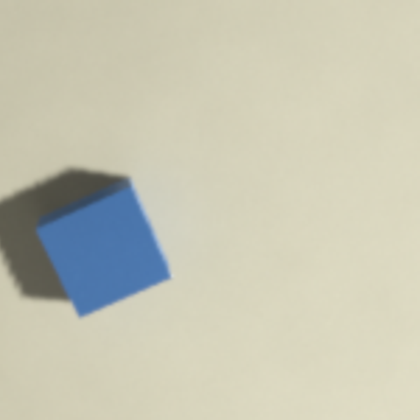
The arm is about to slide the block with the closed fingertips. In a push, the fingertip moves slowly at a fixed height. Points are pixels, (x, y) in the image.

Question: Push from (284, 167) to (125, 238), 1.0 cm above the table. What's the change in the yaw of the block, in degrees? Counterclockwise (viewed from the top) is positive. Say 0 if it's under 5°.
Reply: 0
